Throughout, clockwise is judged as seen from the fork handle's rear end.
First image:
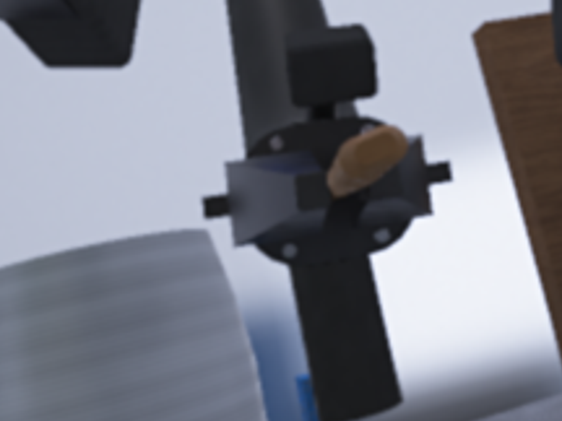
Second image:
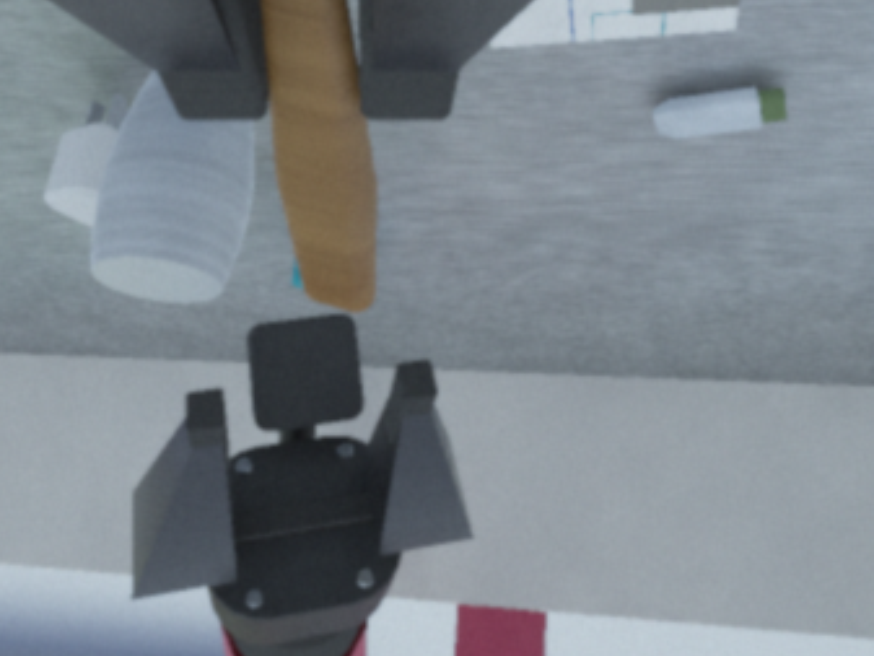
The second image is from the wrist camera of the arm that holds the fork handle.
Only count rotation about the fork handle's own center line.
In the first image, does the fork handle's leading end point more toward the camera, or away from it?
toward

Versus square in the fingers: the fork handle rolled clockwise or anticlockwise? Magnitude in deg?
16° clockwise
